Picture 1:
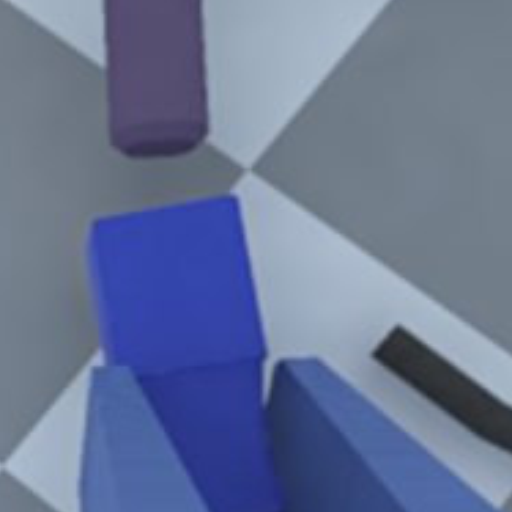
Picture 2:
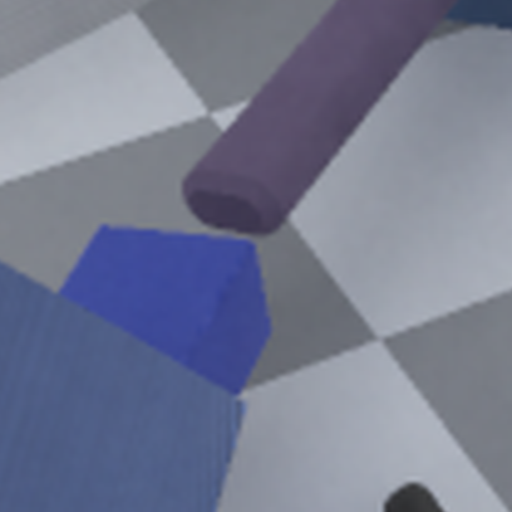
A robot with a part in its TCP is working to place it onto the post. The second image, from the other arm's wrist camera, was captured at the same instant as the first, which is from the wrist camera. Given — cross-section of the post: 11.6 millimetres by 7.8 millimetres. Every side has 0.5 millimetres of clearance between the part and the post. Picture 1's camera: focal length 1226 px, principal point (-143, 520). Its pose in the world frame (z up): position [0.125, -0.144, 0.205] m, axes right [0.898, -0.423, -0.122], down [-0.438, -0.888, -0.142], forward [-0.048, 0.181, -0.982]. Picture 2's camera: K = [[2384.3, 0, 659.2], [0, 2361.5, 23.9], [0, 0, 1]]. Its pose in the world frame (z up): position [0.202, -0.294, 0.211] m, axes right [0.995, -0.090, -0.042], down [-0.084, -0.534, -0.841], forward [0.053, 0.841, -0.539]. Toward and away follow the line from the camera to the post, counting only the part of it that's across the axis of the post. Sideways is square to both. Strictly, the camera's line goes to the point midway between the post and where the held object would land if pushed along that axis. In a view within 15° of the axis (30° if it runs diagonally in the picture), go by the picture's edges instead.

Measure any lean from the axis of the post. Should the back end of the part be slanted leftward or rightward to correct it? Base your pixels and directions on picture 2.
It should be slanted leftward.
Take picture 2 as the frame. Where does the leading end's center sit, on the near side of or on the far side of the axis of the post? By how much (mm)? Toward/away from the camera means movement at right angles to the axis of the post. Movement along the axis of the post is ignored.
far side, 2.2 mm
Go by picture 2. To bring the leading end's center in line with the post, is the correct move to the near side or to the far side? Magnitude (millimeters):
near side, 2.2 mm
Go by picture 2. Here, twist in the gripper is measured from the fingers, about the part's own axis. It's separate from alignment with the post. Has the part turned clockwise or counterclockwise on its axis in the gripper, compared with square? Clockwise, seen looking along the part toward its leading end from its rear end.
counterclockwise
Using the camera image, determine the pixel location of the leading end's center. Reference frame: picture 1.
(158, 224)
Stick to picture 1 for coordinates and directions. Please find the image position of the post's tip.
(159, 148)
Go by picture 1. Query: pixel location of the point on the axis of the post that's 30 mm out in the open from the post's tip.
(172, 398)
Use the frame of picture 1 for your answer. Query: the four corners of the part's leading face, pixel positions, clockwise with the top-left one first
(91, 218), (239, 191), (219, 229), (84, 254)
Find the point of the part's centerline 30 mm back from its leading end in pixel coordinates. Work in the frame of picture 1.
(202, 472)
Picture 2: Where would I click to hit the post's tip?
(224, 211)
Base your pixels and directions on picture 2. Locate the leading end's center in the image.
(186, 279)
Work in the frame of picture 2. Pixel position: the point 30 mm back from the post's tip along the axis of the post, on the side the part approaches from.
(71, 398)
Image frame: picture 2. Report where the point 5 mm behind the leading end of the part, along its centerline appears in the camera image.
(168, 311)
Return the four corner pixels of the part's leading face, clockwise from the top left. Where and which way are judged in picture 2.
(96, 222), (255, 237), (274, 334), (120, 318)
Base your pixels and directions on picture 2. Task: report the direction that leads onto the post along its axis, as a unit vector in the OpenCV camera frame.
[0.33, -0.52, 0.79]
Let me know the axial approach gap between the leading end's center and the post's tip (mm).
8.3 mm
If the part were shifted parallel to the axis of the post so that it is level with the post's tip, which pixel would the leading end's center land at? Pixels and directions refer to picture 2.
(225, 230)
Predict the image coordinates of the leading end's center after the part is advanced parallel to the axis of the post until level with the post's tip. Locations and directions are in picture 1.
(154, 158)
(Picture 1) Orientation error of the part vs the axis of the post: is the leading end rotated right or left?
left
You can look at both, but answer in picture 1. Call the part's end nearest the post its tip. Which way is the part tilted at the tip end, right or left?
Left
